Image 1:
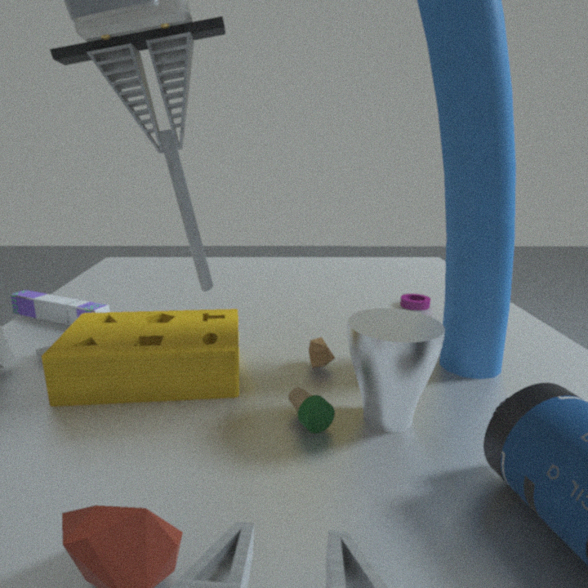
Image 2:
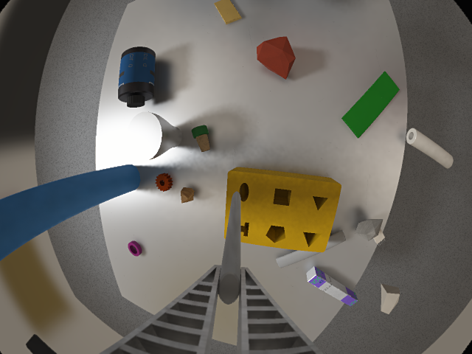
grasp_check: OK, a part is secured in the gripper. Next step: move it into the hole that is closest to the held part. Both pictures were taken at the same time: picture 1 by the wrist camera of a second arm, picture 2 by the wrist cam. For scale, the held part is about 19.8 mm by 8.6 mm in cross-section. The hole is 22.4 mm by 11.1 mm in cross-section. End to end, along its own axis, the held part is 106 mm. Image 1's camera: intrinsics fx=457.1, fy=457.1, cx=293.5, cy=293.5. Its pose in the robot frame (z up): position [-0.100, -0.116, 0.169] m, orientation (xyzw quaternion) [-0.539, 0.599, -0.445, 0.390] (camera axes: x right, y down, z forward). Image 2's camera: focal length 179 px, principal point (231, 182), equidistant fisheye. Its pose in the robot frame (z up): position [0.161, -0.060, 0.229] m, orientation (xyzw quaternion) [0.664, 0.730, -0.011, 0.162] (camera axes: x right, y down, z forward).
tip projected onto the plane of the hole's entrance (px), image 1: (209, 339)
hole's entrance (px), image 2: (243, 192)
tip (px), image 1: (207, 287)
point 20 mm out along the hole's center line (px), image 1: (209, 313)
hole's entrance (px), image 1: (210, 338)
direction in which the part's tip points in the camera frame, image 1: [0.19, 0.93, 0.31]
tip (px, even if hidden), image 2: (236, 201)
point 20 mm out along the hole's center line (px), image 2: (240, 197)
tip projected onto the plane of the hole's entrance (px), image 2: (244, 190)

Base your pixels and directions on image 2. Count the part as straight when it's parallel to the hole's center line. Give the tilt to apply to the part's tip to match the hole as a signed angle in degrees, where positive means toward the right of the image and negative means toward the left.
+12°

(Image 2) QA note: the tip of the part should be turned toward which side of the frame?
Right
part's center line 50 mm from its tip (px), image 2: (234, 226)

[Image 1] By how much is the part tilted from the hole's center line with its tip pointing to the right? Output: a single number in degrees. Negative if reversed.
12
